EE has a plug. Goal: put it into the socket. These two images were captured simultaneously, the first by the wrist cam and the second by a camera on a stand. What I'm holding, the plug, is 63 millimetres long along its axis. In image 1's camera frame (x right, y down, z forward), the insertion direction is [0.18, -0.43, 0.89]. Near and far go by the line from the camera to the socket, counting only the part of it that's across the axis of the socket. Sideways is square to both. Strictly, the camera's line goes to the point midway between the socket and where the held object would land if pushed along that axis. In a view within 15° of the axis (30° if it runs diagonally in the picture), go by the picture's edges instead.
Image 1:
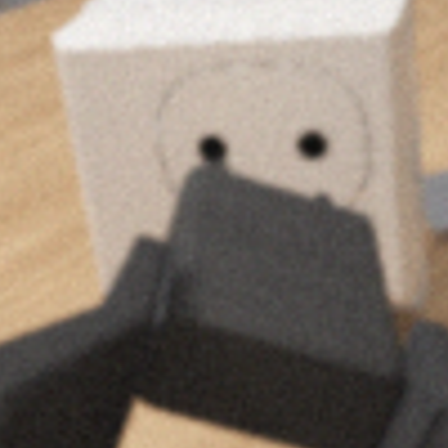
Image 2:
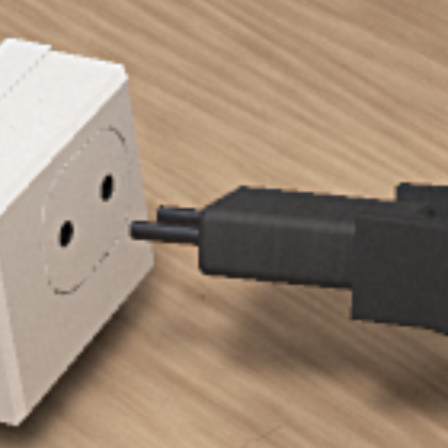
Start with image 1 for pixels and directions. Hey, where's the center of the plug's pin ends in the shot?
x=270, y=186
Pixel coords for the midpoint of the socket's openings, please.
x=262, y=147
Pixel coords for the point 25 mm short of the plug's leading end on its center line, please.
x=270, y=250
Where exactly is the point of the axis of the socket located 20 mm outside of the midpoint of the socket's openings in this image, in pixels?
x=239, y=190
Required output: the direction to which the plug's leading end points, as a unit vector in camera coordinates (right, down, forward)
[0.00, -0.43, 0.90]
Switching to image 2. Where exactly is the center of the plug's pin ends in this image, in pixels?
x=145, y=221
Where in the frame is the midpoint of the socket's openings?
x=87, y=210
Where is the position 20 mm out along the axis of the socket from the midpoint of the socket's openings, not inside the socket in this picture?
x=165, y=227
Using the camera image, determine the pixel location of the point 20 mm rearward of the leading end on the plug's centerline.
x=230, y=230
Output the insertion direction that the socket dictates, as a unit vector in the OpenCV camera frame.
[-0.94, -0.20, 0.28]
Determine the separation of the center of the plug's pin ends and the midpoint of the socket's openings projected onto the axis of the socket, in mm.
12.5
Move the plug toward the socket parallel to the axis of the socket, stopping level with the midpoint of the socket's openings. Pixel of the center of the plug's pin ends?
x=96, y=211
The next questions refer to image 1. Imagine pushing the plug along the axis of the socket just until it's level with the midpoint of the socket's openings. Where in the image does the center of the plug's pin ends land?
x=282, y=160
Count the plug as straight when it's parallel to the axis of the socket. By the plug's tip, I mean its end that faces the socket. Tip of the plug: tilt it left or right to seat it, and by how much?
Right by 9°
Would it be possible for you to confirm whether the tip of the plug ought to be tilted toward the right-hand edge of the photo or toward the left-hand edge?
It ought to be tilted toward the right-hand edge.
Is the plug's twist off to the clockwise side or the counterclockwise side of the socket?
clockwise
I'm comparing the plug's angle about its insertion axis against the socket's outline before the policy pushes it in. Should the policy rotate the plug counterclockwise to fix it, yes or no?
Yes.
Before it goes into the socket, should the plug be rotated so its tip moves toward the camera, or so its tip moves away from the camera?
It should be rotated so its tip moves toward the camera.
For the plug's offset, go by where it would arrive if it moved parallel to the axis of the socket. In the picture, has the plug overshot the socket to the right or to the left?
It has overshot to the right.
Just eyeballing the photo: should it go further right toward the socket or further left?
It should go further left.
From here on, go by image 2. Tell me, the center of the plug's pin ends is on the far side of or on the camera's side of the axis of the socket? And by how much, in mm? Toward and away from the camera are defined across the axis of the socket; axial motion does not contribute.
4.5 mm to the far side
